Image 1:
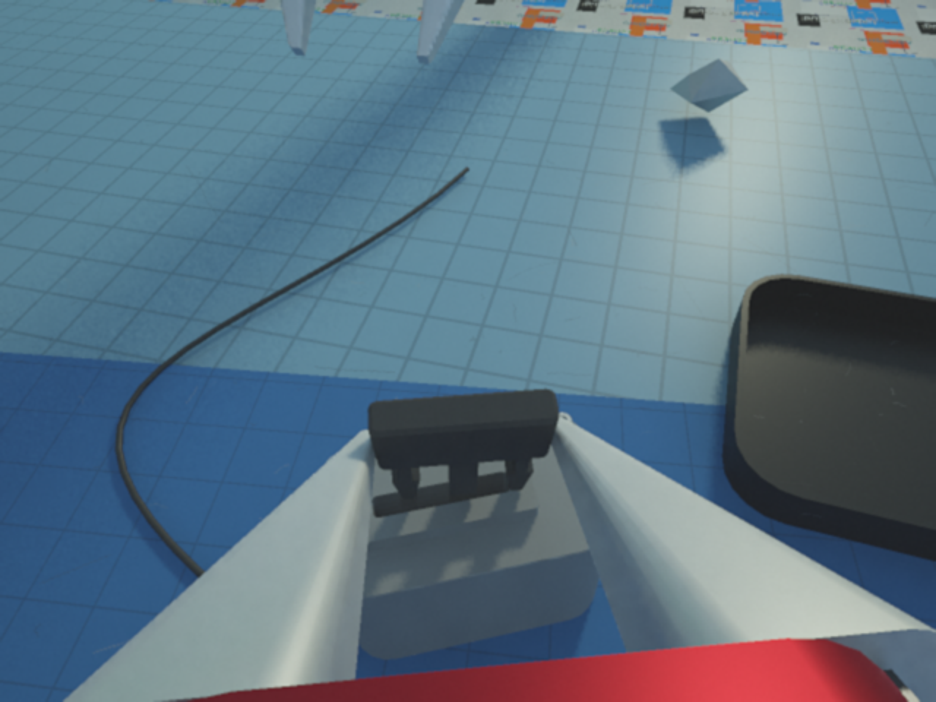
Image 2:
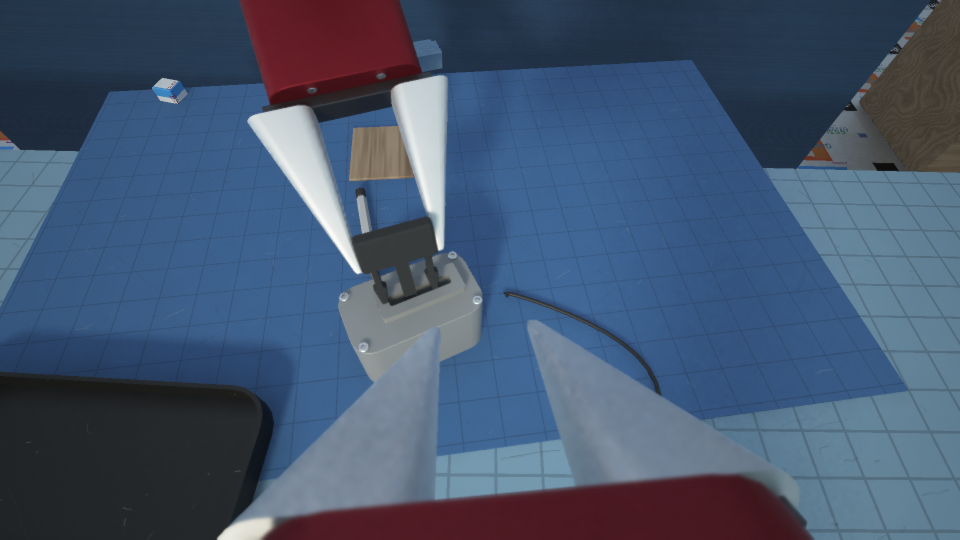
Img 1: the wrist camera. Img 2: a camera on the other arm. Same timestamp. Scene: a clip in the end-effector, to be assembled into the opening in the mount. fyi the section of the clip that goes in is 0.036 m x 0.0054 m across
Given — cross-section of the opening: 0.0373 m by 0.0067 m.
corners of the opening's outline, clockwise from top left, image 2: (386, 297), (447, 273), (451, 282), (390, 306)

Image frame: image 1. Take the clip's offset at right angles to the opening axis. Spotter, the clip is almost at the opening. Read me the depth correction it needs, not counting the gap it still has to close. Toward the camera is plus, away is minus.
+1.0 mm

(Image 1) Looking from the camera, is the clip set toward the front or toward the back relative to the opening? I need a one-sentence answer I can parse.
It is set toward the back.

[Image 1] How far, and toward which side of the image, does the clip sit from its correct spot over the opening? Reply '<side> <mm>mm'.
right 5.9mm

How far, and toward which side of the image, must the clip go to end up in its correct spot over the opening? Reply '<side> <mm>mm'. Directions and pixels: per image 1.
left 5.9mm

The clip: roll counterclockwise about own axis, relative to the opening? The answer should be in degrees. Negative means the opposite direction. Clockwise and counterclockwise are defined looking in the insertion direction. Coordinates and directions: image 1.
-6.7

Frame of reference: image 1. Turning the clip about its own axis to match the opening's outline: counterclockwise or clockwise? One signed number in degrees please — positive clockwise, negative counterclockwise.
-6.7
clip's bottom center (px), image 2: (409, 292)
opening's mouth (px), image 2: (419, 289)
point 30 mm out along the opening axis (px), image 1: (433, 429)

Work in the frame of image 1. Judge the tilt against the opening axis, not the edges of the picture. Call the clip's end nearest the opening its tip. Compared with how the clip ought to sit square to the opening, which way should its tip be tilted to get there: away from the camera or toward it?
Toward it

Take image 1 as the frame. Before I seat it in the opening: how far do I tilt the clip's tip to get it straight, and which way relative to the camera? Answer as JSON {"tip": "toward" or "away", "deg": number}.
{"tip": "toward", "deg": 11.9}
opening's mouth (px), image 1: (441, 494)
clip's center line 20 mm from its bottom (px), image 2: (402, 267)
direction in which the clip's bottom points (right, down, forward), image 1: [-0.01, 0.51, 0.86]
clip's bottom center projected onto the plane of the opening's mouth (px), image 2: (410, 294)
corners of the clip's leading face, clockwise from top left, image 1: (401, 480), (520, 471), (523, 490), (402, 499)
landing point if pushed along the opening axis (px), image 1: (462, 488)
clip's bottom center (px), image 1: (462, 485)
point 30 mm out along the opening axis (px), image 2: (414, 259)
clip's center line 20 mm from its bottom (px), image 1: (462, 457)
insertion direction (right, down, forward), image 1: [0.03, 0.67, 0.74]
